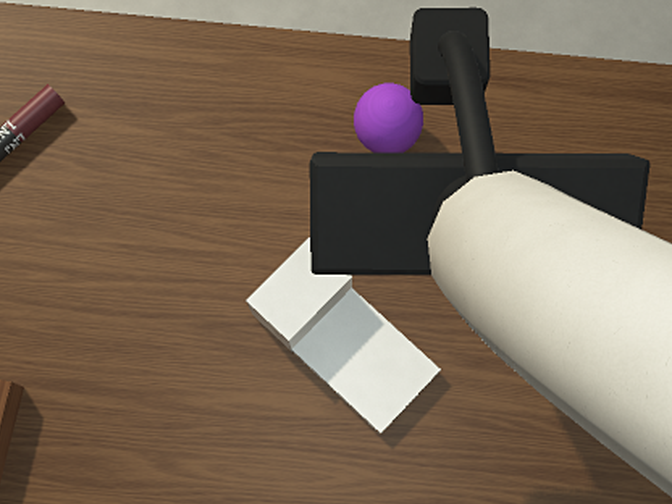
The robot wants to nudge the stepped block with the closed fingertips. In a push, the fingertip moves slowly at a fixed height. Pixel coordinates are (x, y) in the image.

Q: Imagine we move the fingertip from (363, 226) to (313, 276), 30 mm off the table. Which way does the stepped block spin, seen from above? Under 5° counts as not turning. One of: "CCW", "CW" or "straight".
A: CCW
